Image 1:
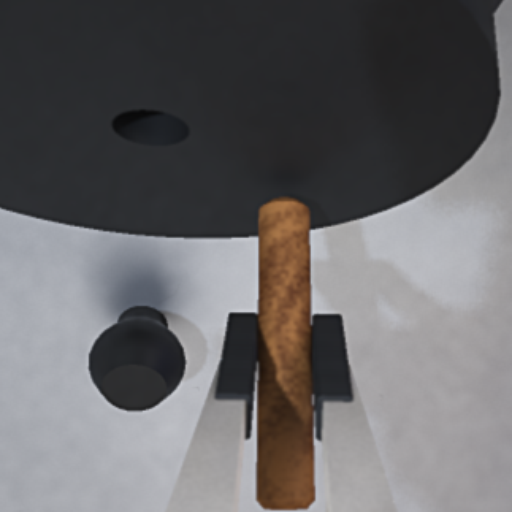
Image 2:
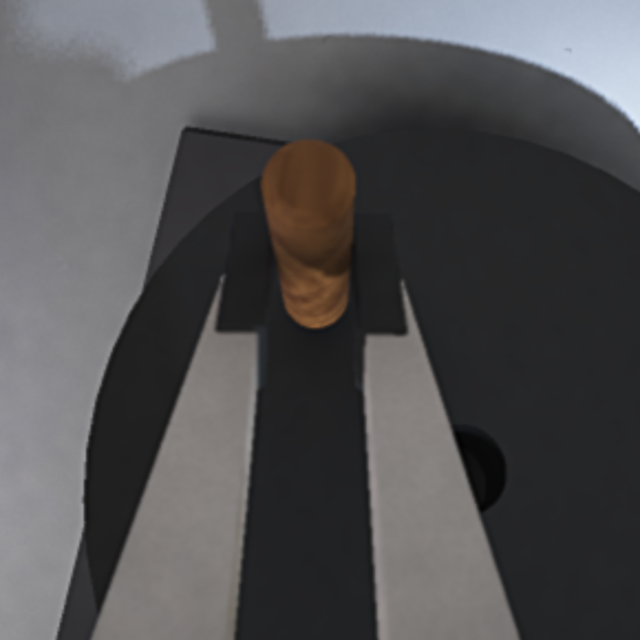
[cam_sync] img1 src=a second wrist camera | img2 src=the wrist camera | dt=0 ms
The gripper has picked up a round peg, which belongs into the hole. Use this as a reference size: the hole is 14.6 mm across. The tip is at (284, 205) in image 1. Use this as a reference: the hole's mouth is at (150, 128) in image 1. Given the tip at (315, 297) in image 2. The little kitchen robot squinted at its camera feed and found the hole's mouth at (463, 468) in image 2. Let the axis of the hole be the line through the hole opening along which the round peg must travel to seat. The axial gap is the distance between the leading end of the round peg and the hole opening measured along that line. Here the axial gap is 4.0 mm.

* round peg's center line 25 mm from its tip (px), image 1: (284, 312)
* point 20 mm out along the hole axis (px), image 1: (142, 227)
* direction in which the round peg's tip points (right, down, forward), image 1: [0.00, -0.93, 0.38]
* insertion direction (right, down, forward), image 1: [0.02, -0.94, 0.33]
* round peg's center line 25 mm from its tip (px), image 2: (313, 261)
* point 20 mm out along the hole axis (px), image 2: (482, 453)
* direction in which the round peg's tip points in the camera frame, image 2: [0.02, 0.40, 0.92]
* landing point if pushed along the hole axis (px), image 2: (315, 303)
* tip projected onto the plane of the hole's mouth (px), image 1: (284, 188)

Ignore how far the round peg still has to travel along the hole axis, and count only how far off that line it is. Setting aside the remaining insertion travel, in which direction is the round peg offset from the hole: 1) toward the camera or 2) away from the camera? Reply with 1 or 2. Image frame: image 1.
2

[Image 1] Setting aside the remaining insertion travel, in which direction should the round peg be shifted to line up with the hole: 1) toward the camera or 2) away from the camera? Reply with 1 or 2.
1

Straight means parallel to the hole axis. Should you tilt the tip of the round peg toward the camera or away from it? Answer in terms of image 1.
toward
